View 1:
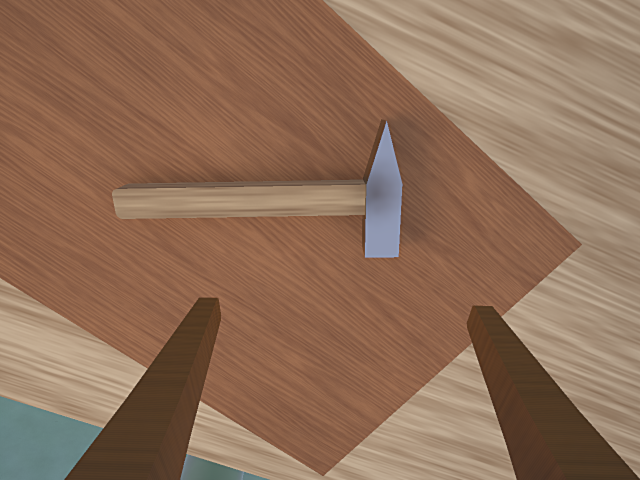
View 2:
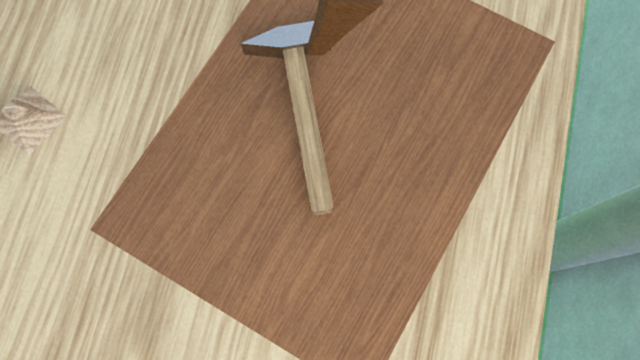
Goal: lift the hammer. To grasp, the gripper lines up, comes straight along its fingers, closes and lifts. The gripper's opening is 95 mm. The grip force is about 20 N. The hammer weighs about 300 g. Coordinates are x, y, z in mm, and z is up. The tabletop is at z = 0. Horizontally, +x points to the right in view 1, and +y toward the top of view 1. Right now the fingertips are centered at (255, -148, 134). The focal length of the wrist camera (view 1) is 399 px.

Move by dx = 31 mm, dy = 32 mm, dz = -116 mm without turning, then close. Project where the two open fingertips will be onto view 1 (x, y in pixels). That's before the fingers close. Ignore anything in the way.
(310, 169) and (461, 174)

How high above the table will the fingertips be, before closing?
19 mm

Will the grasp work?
Yes
